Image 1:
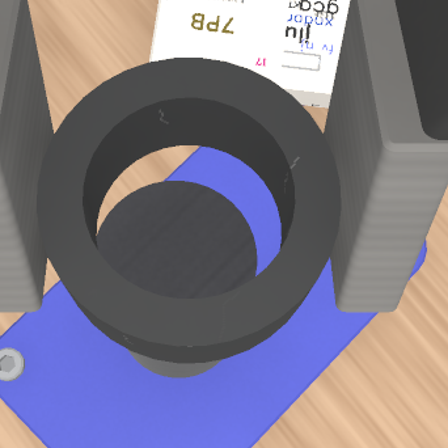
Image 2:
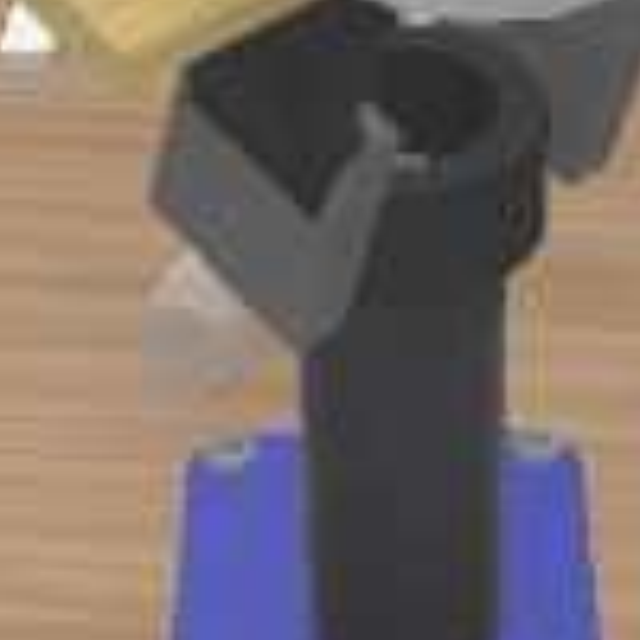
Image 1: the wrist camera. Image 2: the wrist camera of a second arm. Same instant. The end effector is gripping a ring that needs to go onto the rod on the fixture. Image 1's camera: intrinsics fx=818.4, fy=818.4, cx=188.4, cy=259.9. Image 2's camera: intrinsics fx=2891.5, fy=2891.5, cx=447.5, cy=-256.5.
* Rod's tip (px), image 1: [174, 258]
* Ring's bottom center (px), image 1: [188, 231]
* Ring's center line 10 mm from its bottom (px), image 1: [188, 206]
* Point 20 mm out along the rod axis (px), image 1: [172, 214]
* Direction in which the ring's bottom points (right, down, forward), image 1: [0.00, 0.25, 0.97]
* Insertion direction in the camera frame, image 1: [0.00, 0.25, 0.97]
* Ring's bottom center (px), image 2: [390, 216]
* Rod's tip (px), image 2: [400, 291]
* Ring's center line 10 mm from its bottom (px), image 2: [389, 137]
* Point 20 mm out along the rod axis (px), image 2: [398, 136]
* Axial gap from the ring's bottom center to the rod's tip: 1.1 cm
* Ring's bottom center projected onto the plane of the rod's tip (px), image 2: [391, 301]
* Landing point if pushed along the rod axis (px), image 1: [188, 254]
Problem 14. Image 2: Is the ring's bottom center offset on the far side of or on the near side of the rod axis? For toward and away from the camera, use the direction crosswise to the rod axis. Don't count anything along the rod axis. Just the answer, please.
Near side
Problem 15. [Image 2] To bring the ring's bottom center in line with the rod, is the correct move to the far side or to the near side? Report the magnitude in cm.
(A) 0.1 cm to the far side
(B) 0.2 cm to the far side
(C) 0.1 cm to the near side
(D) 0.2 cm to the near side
B
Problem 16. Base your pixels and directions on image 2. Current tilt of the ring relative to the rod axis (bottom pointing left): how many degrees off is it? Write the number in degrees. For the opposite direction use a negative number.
0
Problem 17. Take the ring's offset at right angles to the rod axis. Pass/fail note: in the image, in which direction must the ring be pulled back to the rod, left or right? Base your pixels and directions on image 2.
Right
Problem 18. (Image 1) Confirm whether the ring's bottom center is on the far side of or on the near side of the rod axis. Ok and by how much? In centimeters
0.1 cm to the far side
